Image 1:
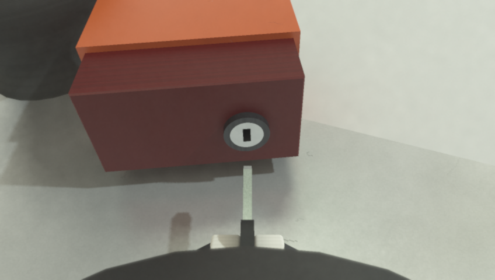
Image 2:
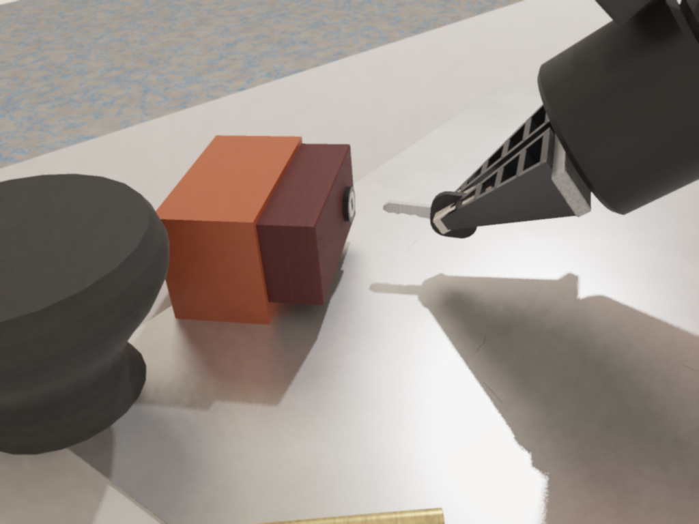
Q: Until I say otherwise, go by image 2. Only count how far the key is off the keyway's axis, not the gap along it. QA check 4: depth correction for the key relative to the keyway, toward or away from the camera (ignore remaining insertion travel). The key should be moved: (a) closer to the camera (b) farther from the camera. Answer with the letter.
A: b
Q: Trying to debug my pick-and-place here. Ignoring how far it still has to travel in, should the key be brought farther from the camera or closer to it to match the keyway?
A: Farther
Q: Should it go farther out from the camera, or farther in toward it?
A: Farther out from the camera, 0.6 mm.
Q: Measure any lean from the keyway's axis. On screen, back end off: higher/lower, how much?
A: Lower, 5°
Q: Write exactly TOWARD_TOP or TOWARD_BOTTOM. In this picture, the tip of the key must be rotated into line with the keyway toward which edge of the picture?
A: TOWARD_BOTTOM
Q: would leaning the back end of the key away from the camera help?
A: yes
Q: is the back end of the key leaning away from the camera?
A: no
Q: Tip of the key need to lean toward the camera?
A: Yes
